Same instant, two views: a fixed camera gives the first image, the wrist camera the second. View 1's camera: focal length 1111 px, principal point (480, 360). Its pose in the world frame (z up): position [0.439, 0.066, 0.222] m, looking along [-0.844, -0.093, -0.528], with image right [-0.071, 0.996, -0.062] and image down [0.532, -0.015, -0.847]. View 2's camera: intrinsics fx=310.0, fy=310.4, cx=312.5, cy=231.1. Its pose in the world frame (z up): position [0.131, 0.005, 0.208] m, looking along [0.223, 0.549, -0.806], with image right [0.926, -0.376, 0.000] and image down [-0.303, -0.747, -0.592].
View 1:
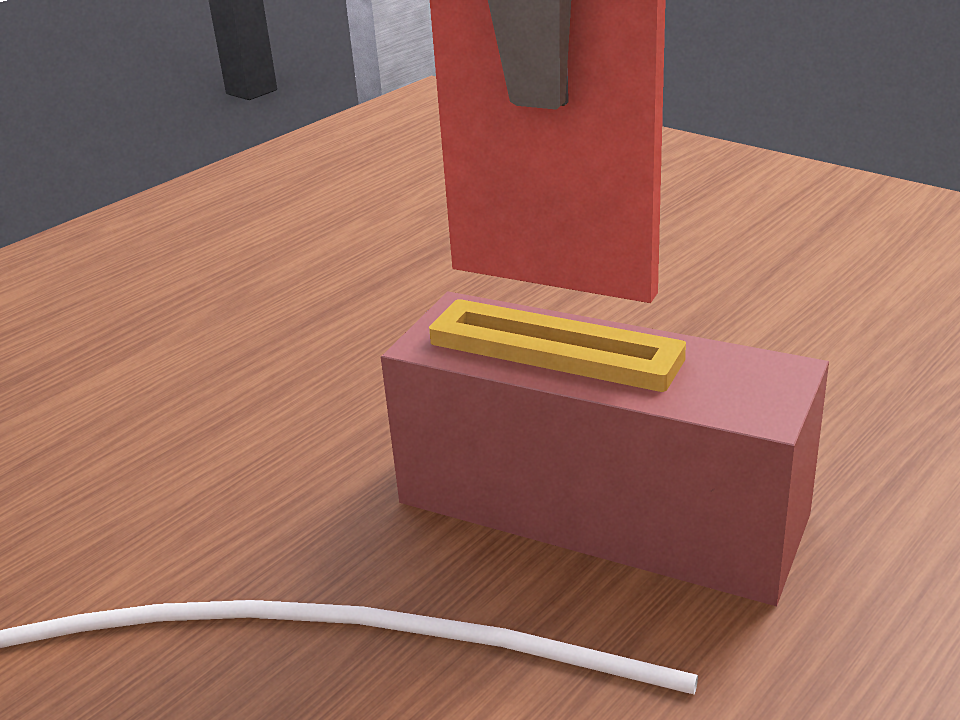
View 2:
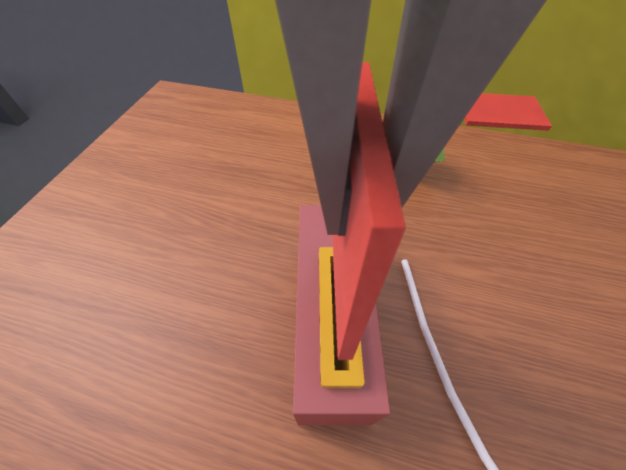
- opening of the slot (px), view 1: (554, 334)
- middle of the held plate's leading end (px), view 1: (551, 281)
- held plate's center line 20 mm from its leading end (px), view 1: (549, 214)
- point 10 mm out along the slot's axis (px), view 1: (553, 303)
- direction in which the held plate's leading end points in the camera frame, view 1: [0.06, 0.85, 0.53]
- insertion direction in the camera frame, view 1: [0.06, 0.85, 0.53]
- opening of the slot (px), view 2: (338, 306)
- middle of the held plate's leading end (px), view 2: (341, 292)
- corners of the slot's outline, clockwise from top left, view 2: (330, 256), (342, 256), (349, 370), (334, 370)
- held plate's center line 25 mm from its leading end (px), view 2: (346, 264)
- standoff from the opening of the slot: 1.72 cm
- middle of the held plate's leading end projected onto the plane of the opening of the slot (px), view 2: (338, 307)
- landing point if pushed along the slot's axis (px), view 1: (553, 334)
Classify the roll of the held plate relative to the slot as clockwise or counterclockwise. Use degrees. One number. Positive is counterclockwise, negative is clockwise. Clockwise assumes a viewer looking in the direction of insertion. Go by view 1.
0
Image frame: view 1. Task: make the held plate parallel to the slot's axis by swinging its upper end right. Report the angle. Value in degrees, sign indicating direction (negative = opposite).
0
